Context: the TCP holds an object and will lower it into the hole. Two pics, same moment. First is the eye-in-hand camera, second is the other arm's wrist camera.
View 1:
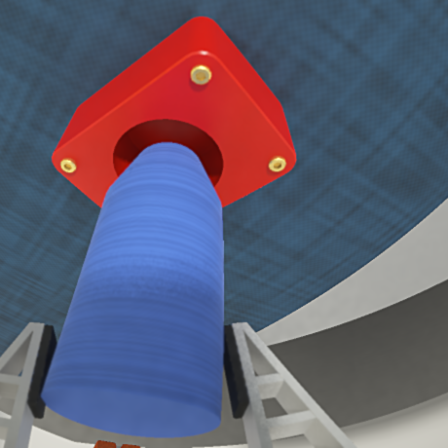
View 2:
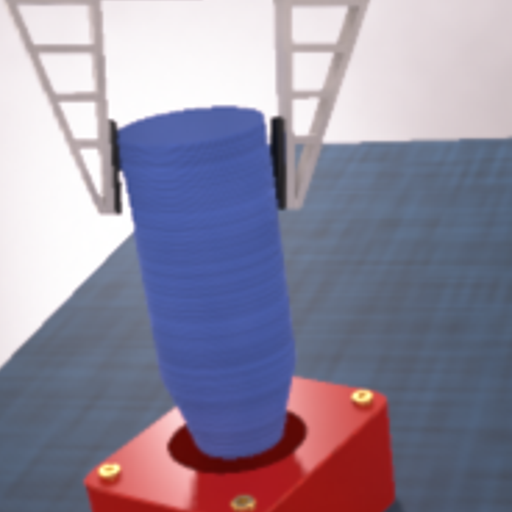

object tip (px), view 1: (168, 169)
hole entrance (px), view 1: (167, 165)
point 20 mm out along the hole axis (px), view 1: (159, 220)
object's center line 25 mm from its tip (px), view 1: (158, 238)
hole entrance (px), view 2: (237, 437)
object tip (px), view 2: (239, 437)
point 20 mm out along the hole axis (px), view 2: (223, 353)
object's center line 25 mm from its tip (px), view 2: (222, 328)
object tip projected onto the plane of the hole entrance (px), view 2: (240, 439)
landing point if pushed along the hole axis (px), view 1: (168, 168)
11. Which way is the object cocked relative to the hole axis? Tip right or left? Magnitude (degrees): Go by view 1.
0°
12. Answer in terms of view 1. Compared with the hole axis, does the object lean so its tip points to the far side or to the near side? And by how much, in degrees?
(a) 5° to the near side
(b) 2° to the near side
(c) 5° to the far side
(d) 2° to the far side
d
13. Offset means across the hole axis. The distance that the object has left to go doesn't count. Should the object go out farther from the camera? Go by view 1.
No
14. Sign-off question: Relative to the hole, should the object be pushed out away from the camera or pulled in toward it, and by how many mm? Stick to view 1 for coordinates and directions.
In toward the camera, 1.1 mm
